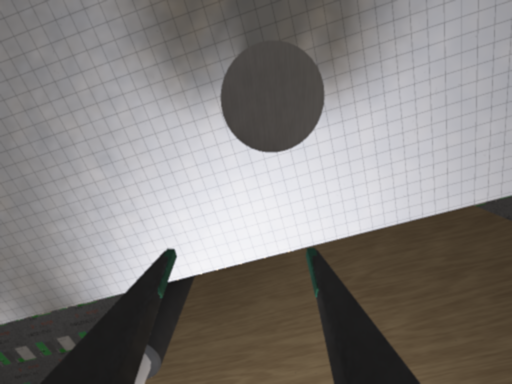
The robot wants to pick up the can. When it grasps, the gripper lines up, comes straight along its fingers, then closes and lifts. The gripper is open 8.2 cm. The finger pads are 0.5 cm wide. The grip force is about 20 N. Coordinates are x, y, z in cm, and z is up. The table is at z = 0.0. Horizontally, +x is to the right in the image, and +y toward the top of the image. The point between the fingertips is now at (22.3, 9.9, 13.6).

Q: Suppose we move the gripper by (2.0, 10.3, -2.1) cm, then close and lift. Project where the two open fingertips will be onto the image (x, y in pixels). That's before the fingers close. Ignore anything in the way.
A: (203, 77) and (346, 76)

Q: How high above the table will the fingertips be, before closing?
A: 11.5 cm

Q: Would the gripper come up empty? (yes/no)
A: no

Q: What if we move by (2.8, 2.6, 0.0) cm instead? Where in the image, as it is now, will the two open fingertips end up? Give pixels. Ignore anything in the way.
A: (218, 214) and (356, 213)

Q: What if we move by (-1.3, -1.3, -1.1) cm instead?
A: (165, 258) and (283, 258)

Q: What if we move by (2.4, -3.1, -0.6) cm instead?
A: (218, 285) and (335, 284)

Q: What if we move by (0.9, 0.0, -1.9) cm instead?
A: (197, 237) and (313, 236)
